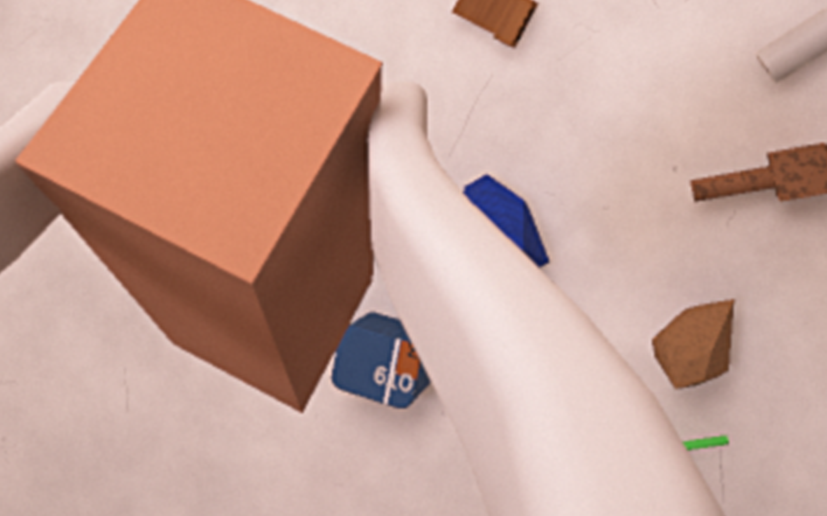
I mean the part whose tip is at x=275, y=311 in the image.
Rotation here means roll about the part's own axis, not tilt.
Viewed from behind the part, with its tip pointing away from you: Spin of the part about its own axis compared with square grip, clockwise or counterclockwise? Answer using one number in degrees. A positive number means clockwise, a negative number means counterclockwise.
26
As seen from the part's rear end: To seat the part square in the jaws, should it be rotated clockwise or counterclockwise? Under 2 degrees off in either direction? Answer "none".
counterclockwise
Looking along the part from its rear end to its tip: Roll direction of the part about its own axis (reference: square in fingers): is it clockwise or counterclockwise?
clockwise
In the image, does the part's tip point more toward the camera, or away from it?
away
